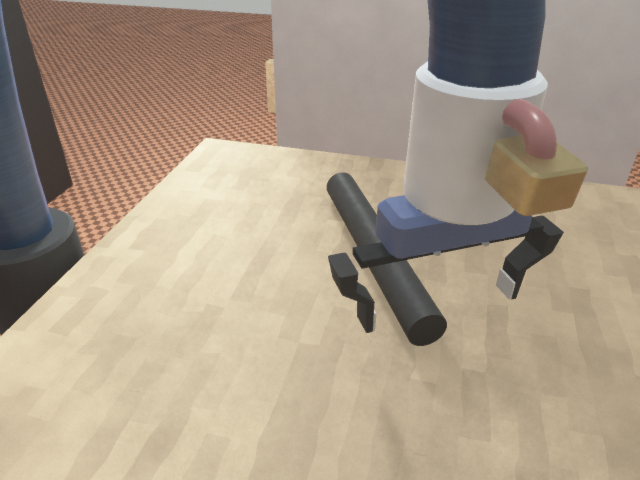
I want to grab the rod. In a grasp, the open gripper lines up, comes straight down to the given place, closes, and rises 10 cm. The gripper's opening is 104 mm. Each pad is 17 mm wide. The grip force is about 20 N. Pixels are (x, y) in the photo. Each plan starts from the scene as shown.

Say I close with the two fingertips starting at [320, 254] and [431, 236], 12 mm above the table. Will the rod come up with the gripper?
Yes

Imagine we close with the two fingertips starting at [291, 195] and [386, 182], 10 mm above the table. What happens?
It's held firmly, and lifts cleanly.

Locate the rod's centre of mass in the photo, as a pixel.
[375, 244]

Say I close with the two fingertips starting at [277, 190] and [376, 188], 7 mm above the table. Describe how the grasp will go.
A finger catches its edge, and pushes it aside.

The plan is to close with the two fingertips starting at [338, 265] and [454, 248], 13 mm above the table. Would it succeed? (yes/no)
yes

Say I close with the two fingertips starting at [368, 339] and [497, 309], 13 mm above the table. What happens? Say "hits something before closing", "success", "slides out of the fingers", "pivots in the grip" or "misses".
success

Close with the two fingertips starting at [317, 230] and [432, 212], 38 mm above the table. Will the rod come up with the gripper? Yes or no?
No

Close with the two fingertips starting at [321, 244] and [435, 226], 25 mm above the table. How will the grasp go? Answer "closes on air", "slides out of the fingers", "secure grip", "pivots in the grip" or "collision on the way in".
slides out of the fingers

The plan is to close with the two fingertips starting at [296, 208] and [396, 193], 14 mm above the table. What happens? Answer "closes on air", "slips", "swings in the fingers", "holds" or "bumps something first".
holds

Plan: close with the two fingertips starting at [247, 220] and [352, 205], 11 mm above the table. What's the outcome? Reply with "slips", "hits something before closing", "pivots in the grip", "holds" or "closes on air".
hits something before closing
